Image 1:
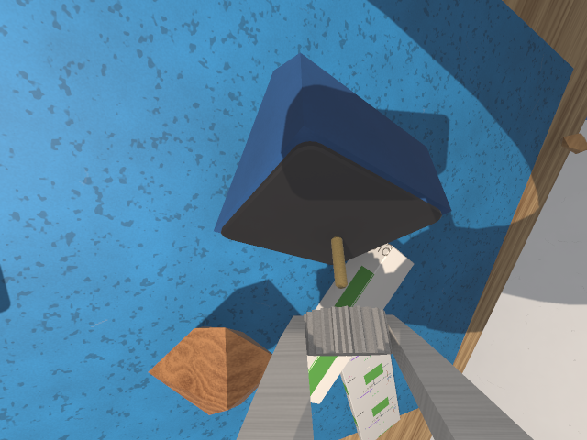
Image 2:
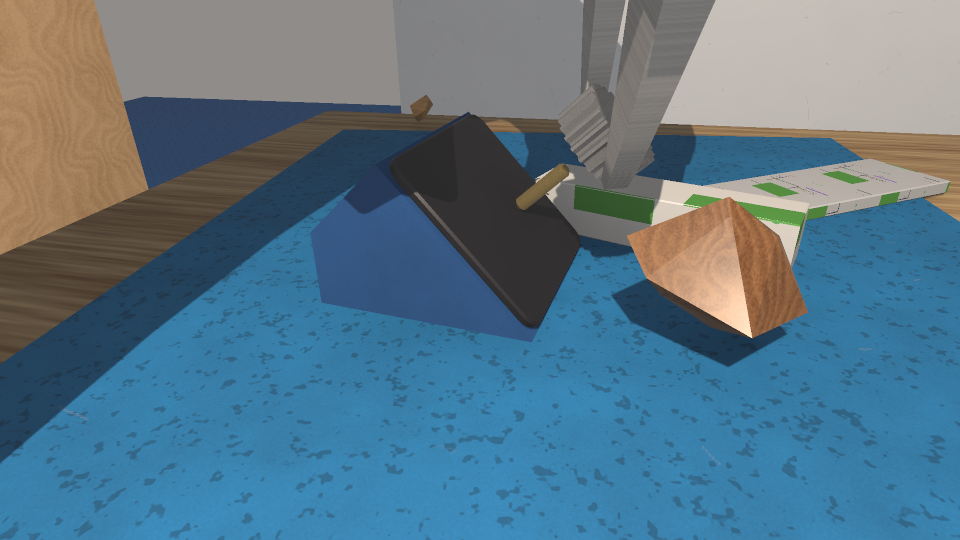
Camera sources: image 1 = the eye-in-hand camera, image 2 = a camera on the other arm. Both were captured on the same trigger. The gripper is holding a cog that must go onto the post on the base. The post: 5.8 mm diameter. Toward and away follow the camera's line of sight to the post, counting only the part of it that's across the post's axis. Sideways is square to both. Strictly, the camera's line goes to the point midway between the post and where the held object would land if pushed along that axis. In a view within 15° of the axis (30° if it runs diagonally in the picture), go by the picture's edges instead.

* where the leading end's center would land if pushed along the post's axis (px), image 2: (566, 168)
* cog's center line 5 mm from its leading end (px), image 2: (600, 141)
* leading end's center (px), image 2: (590, 149)
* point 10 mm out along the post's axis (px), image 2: (586, 151)
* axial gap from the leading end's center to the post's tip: 1.18 cm
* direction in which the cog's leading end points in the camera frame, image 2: [-0.67, 0.51, 0.54]
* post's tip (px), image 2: (566, 167)
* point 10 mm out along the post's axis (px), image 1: (344, 309)
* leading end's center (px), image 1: (343, 314)
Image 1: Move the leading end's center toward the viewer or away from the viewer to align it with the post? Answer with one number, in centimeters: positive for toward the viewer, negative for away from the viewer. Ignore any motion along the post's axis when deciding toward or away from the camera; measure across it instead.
-0.03
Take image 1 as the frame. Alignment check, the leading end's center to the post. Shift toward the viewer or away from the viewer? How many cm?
away, 0.03 cm
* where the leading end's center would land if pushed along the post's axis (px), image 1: (340, 287)
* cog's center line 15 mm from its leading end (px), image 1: (347, 352)
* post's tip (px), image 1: (341, 287)
